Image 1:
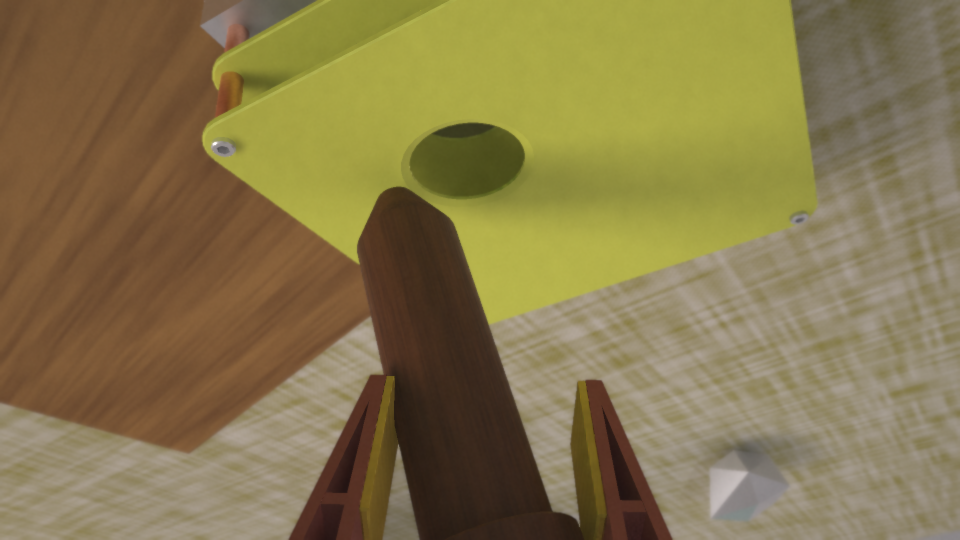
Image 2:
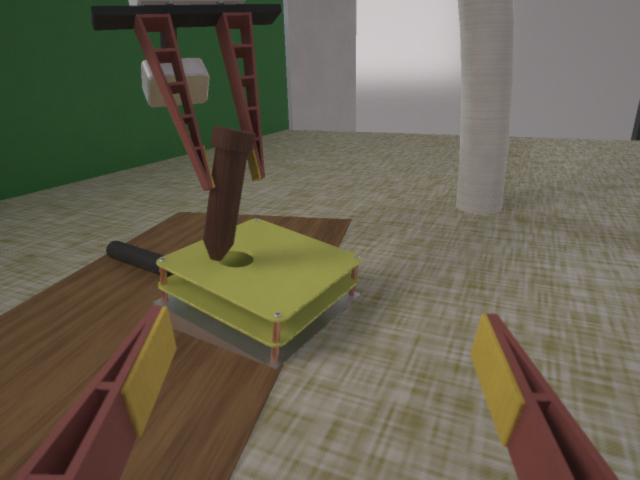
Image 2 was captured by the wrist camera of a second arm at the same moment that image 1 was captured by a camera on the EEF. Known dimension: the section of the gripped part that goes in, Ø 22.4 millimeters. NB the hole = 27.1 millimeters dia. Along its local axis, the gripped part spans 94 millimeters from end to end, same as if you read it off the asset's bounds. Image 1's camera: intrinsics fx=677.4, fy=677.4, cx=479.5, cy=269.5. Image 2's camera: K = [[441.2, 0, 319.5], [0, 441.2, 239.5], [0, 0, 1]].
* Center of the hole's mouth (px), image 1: (467, 166)
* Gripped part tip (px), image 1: (395, 200)
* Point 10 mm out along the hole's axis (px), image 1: (471, 200)
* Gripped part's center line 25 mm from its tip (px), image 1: (418, 283)
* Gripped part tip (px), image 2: (216, 258)
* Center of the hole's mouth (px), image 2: (236, 257)
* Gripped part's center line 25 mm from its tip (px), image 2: (220, 226)
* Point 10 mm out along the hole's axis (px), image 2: (236, 246)
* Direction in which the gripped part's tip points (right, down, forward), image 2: [-0.19, 0.95, 0.24]
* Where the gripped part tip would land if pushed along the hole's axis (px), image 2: (216, 264)
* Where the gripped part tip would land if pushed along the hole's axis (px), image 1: (394, 185)

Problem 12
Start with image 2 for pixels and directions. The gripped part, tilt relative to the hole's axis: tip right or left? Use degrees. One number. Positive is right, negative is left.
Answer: -7

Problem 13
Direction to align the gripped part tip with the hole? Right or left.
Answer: Right

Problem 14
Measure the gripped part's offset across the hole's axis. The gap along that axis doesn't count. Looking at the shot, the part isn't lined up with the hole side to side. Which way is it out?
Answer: Left

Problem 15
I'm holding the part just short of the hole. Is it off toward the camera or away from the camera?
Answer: It's off toward the camera.

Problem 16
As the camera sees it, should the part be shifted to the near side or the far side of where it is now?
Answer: the far side

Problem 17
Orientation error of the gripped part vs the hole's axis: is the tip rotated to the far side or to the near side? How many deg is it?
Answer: 10° to the near side

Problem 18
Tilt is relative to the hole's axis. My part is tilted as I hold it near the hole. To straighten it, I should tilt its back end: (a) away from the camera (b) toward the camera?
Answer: b
